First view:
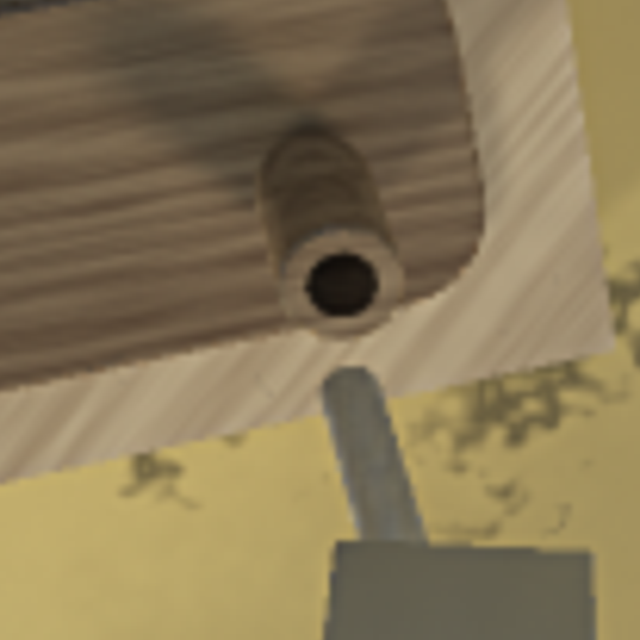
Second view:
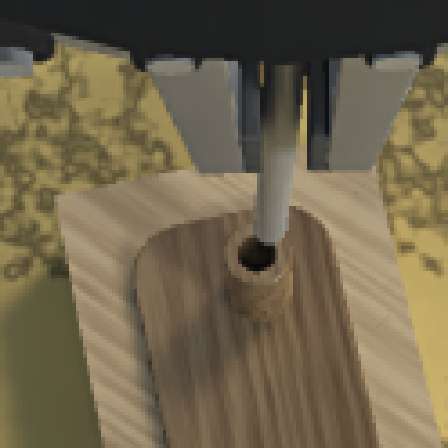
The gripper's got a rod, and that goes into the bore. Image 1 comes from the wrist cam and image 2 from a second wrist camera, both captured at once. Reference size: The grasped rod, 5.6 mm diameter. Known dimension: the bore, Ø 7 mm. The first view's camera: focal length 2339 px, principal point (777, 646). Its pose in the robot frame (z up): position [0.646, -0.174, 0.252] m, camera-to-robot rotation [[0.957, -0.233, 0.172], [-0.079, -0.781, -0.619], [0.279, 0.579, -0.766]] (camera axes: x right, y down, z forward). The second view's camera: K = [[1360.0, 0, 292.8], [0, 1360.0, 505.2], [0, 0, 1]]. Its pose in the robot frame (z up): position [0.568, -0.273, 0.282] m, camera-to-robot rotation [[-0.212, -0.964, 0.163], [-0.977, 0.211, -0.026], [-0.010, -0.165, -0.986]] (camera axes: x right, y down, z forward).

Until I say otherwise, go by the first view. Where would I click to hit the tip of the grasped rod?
(350, 391)

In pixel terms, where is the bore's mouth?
(342, 285)

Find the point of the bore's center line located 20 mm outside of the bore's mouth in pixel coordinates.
(372, 389)

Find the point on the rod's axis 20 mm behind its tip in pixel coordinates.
(388, 521)

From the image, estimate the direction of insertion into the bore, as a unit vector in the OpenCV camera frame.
[-0.28, -0.58, 0.77]

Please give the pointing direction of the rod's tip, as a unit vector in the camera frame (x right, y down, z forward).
[-0.29, -0.63, 0.72]

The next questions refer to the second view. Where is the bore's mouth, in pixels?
(257, 253)

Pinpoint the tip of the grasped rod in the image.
(269, 228)

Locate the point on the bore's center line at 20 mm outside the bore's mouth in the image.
(252, 211)

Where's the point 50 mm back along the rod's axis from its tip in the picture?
(284, 81)

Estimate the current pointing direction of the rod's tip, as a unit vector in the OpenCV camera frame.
[-0.05, 0.19, 0.98]

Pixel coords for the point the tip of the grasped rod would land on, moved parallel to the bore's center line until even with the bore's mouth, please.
(272, 260)

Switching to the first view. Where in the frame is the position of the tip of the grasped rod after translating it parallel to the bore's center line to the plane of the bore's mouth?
(327, 311)

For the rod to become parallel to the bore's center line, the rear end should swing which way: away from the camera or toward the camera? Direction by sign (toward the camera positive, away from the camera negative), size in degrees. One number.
4

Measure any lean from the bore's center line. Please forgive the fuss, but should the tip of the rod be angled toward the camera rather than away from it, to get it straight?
No

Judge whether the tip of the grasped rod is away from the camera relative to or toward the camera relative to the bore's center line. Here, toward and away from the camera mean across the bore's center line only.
away

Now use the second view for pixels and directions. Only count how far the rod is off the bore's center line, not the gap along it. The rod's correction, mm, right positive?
-2.6 mm

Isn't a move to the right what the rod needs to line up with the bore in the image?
No
